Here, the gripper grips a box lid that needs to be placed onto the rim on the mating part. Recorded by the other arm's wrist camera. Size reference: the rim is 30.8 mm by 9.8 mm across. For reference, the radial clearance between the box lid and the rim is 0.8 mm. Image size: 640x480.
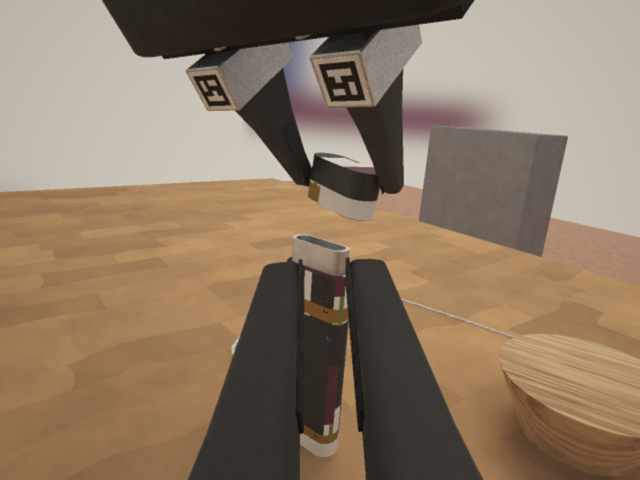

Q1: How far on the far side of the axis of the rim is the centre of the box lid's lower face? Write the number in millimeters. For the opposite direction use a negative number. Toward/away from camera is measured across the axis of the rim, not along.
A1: -5
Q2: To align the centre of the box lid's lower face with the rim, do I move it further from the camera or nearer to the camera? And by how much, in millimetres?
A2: Further, 5 mm
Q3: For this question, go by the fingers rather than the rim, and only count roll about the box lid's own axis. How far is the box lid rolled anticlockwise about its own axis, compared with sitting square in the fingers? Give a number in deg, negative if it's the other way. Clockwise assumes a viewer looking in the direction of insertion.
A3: -19
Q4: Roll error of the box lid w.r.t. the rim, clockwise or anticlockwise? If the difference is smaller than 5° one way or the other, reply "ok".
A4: Clockwise
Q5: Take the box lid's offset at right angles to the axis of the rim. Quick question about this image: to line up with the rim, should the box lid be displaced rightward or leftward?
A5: It should be displaced leftward.
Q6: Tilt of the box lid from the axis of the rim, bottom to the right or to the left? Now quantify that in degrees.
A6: Left, 6°
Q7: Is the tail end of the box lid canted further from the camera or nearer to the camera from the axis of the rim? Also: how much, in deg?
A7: Nearer, 4°
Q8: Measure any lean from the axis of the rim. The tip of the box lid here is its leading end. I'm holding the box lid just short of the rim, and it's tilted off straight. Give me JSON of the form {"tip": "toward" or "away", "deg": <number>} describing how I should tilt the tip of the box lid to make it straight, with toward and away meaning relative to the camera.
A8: {"tip": "toward", "deg": 4}
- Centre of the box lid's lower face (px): (339,206)
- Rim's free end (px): (320,242)
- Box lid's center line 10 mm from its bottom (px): (343,184)
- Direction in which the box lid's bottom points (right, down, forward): [-0.16, 0.92, 0.35]
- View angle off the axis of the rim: 73°
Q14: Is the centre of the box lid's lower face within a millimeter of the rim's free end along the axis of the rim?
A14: No
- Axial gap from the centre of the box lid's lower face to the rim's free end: 18 mm
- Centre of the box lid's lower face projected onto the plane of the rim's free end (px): (336,246)
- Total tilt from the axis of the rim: 7°
